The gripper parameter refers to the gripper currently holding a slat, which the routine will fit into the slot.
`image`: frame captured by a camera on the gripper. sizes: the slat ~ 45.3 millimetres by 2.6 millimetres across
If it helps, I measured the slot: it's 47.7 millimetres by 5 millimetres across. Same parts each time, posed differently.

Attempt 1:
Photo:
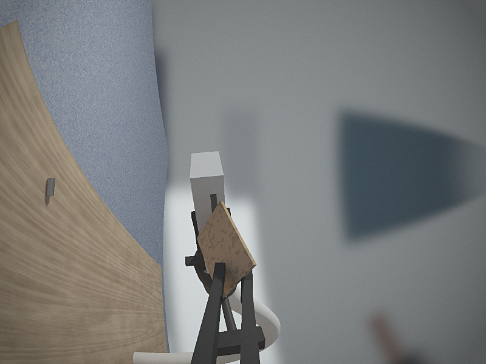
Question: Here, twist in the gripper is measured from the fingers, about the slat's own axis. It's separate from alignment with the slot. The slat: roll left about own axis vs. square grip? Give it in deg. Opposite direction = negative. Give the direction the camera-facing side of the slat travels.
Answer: -34
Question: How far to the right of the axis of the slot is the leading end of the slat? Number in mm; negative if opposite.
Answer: -5.8
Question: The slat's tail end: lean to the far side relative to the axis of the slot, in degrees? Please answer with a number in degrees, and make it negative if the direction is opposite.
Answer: 6
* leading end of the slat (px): (208, 220)
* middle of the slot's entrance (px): (215, 217)

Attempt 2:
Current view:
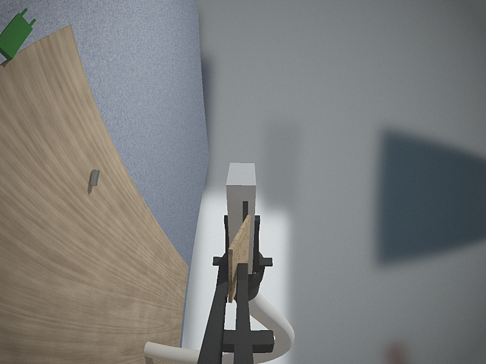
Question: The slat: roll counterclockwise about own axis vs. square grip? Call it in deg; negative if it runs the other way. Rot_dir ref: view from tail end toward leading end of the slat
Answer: -2
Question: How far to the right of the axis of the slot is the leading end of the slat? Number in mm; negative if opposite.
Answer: 2.7
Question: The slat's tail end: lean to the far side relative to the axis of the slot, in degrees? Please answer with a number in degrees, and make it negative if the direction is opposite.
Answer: -18
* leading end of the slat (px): (248, 238)
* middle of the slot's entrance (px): (245, 222)

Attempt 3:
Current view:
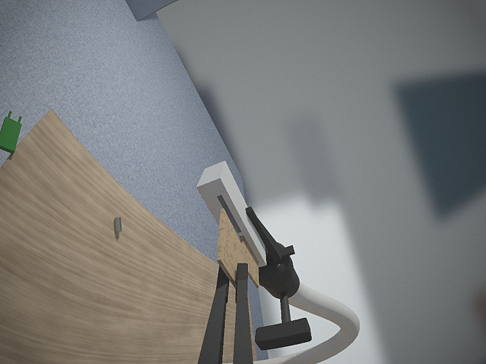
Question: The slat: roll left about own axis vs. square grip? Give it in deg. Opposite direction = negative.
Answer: 20
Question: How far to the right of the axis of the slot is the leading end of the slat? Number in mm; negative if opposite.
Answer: 3.7
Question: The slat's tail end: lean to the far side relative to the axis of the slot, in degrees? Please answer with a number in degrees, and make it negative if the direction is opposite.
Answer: -4
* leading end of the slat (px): (232, 228)
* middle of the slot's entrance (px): (229, 215)

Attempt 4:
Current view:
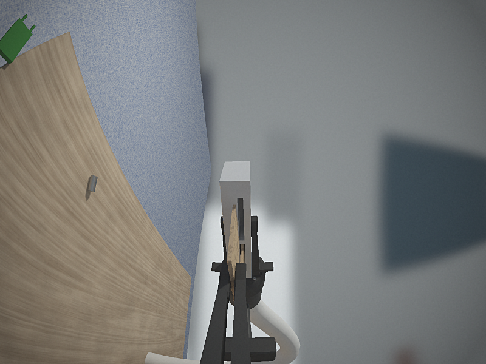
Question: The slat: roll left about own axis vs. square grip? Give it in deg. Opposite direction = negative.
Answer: 3
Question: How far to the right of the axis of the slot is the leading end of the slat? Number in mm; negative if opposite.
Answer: -3.9
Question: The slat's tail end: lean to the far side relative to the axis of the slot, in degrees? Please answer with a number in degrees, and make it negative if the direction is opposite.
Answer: 0
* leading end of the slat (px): (236, 226)
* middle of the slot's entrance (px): (241, 220)

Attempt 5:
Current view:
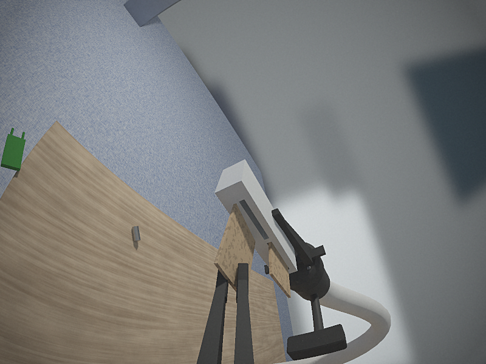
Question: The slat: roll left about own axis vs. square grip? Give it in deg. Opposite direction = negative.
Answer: 22
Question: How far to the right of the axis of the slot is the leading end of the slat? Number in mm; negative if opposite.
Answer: -8.3
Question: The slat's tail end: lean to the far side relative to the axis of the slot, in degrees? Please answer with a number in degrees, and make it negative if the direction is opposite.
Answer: 3
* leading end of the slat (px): (245, 223)
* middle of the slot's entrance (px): (255, 221)

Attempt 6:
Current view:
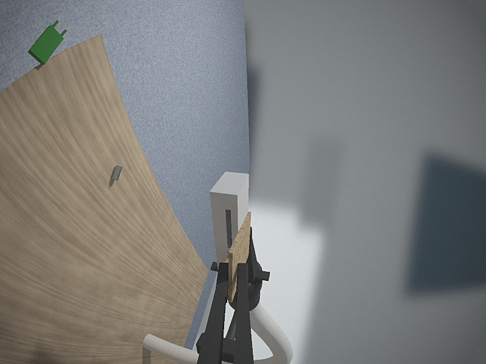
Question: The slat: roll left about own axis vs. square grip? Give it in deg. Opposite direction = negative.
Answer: -2
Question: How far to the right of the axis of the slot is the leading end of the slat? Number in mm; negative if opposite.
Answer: 17.9
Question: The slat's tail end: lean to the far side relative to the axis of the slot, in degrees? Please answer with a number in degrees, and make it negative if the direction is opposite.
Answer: -10
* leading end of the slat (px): (248, 234)
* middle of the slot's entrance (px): (229, 230)

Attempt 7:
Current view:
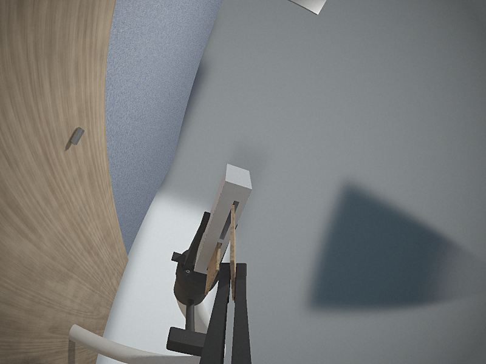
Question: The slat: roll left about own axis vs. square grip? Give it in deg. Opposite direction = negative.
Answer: 0
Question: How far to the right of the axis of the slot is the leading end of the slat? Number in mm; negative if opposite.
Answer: 4.6
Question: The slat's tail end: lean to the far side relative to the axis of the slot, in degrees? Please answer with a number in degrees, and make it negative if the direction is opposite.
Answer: 1
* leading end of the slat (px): (233, 226)
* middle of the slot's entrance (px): (228, 221)

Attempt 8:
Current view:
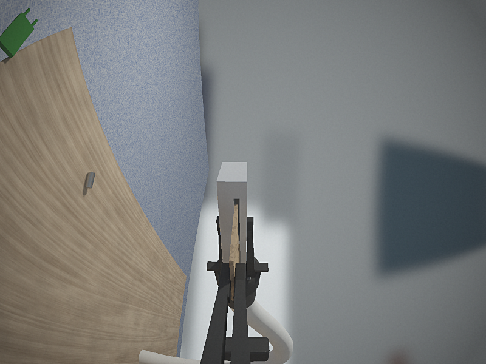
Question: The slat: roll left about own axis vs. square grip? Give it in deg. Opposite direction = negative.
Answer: 0
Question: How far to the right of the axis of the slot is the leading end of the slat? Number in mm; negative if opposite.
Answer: 0.0
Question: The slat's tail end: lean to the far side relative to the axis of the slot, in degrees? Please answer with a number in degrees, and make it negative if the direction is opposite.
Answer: 0
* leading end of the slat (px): (236, 226)
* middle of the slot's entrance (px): (237, 221)
